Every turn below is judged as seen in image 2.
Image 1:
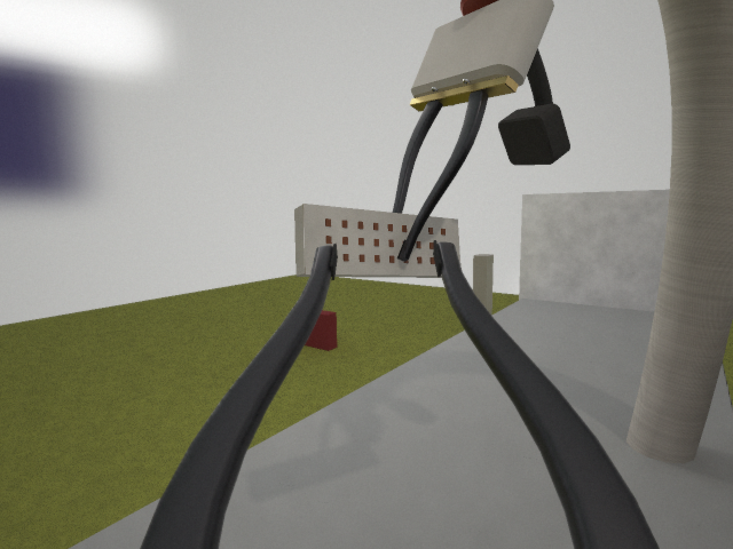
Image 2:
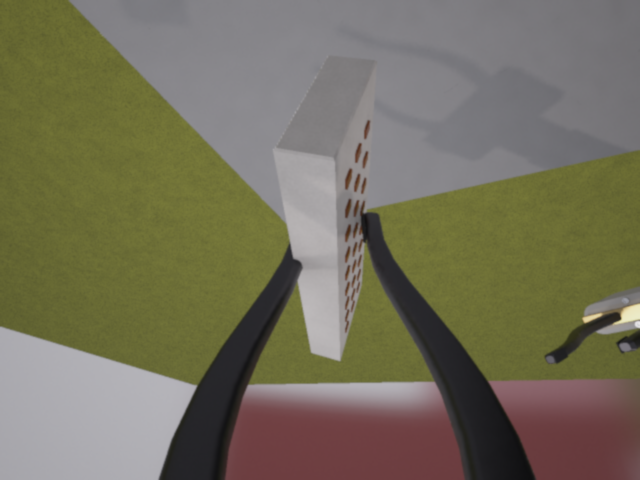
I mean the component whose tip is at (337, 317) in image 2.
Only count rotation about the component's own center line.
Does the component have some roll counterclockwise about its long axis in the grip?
no
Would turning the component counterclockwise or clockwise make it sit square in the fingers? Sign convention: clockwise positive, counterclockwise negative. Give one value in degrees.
-17
